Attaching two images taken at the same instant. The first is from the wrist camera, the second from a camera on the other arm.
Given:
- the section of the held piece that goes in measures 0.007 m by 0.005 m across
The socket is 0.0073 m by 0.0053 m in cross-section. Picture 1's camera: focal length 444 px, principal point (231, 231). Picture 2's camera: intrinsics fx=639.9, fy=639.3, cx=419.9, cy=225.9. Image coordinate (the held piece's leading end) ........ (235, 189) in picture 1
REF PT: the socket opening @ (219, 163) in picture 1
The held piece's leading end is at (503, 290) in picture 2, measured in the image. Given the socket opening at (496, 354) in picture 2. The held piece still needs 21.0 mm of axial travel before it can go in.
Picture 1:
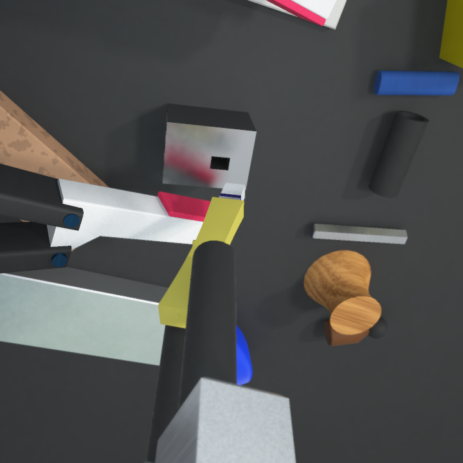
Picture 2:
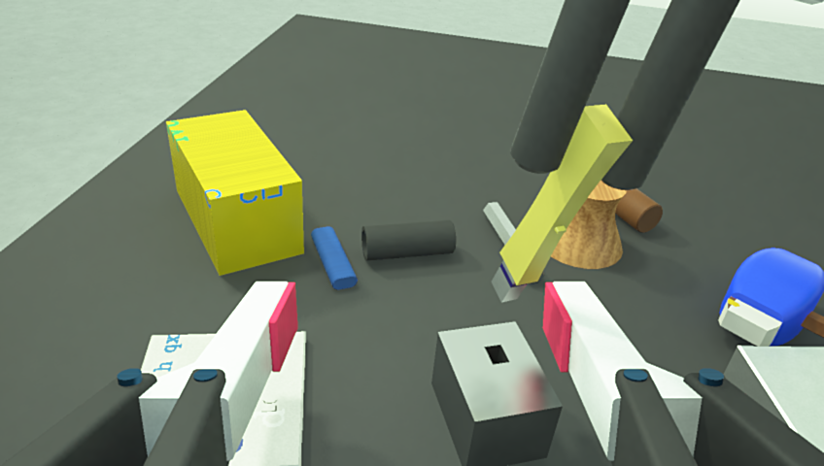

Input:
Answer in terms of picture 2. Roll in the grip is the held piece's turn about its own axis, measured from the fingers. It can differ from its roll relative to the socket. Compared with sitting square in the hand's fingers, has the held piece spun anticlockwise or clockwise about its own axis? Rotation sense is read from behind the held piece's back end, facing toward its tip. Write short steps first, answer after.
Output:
Across its tip, its midline runs from (498, 280) to (509, 301)
Square in the fingers, that would run from (503, 280) to (504, 301)
So it's rolled about 24° anticlockwise
Final answer: anticlockwise
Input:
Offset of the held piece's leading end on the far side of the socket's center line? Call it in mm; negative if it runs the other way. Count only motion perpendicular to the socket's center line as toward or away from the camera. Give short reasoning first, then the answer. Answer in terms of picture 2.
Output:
Picture 2: tip at (503, 290), socket at (496, 354)
Picture 1: tip at (235, 189), socket at (219, 163)
Let g be the gap along the axis, d the offset away from picture 2's camera, and s the offset to the right in picture 2
s ≈ -1.6 mm
In picture 2 it looks 17.4 mm out along the axis: 0.72 g + 0.7 d = 17.4
In picture 1 it looks 3.5 mm across the axis (right is positive): 0.68 d - 0.74 s = 3.5
Solving: g = 20.9 mm, d = 3.4 mm
Final answer: +3.4
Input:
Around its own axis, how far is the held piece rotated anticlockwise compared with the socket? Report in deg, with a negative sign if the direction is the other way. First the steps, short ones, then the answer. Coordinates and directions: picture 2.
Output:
Across its tip, its midline runs from (498, 280) to (509, 301)
Matched to the socket, that would run from (500, 280) to (507, 301)
So it's rolled about 8° anticlockwise
Final answer: +8
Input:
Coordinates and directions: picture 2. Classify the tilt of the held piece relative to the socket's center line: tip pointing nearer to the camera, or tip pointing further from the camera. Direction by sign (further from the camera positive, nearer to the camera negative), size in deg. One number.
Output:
+14
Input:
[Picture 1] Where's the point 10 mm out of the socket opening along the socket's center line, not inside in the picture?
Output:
(222, 174)
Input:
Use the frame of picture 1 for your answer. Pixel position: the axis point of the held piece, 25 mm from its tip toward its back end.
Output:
(218, 228)
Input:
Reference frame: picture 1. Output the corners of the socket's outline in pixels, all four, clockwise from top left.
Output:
(211, 156), (230, 157), (228, 170), (209, 168)
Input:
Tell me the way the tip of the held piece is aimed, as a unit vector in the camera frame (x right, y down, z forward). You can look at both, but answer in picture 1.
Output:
[0.22, -0.56, 0.80]
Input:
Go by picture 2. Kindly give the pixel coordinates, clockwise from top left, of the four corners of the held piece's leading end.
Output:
(490, 282), (506, 278), (516, 299), (501, 303)
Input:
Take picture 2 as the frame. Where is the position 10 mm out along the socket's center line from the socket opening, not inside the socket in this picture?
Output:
(502, 329)
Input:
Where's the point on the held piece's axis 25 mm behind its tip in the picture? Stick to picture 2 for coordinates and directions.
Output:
(536, 236)
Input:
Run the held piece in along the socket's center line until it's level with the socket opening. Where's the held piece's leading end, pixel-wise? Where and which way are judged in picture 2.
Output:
(493, 345)
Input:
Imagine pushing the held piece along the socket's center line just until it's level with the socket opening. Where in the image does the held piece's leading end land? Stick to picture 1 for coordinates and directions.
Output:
(229, 164)
